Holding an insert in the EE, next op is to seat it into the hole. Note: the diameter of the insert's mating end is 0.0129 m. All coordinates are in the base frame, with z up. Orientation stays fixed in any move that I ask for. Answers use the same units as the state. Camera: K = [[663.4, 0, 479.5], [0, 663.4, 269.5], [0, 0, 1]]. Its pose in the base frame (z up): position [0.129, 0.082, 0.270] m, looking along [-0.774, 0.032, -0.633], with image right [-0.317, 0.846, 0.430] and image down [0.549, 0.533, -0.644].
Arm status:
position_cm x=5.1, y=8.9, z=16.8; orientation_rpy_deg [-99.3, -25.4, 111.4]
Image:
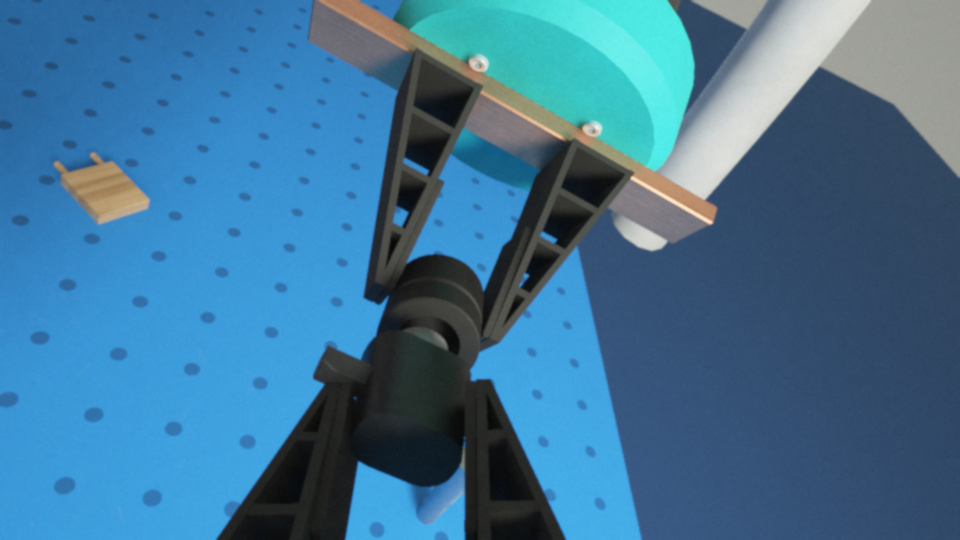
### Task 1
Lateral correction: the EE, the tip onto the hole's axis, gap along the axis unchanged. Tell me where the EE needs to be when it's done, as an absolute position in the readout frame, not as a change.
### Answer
x=5.1, y=9.0, z=16.8
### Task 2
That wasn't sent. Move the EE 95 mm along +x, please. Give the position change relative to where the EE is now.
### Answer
x=9.5, y=0.0, z=0.0
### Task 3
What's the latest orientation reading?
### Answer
[-99.3, -25.4, 111.4]
